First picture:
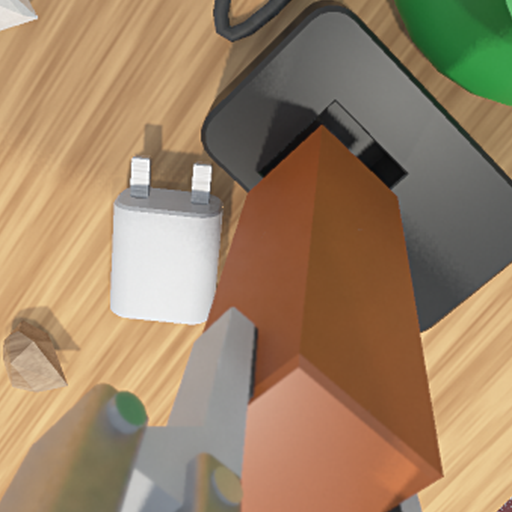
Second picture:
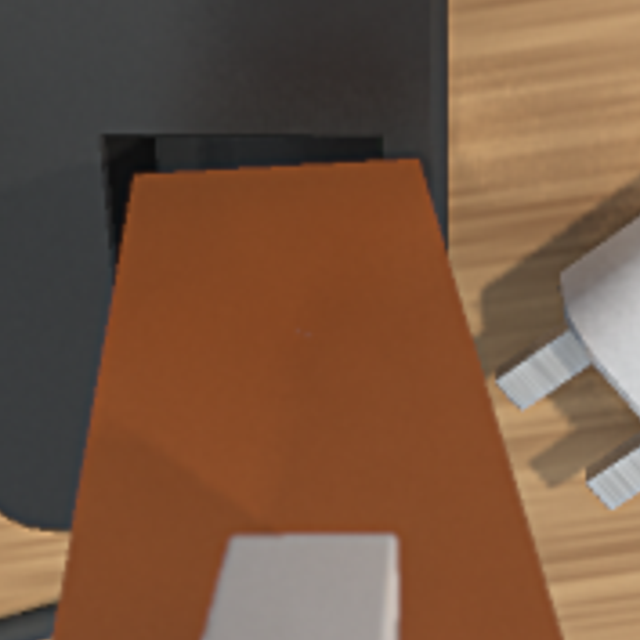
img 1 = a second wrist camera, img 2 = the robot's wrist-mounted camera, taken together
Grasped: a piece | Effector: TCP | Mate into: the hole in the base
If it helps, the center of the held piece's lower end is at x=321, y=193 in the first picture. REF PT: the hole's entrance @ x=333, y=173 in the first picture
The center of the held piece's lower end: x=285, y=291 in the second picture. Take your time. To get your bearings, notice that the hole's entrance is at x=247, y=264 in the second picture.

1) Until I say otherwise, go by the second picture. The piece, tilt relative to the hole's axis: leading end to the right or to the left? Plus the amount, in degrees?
left, 7°
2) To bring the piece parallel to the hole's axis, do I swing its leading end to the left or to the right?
right
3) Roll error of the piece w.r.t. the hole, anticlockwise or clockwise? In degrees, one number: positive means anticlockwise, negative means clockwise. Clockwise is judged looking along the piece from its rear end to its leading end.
1
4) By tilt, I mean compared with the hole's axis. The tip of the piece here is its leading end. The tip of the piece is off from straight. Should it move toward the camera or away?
toward
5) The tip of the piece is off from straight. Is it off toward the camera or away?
away
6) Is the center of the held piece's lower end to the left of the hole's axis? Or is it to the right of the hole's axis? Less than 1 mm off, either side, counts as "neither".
right
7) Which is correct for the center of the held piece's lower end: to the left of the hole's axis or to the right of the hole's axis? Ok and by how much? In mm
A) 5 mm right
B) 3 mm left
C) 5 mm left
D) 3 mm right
A
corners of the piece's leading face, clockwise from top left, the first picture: x=253, y=191, x=322, y=128, x=392, y=195, x=321, y=253
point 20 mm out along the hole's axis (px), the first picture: x=337, y=194
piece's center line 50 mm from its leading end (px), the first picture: x=314, y=280
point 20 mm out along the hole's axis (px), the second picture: x=226, y=334
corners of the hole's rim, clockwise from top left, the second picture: x=103, y=137, x=378, y=139, x=382, y=381, x=126, y=380
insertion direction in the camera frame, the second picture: [0.00, -0.41, 0.91]
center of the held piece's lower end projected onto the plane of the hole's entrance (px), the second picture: x=292, y=264
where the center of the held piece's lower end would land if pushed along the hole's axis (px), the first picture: x=320, y=184
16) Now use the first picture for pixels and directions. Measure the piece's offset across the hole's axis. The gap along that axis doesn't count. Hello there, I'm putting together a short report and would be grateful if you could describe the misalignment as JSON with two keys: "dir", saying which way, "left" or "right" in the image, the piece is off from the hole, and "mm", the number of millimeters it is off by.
{"dir": "left", "mm": 5}
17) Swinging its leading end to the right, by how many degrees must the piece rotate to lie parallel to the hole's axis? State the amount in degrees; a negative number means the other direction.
-6
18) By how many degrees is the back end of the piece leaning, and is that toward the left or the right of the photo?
6°, toward the left.
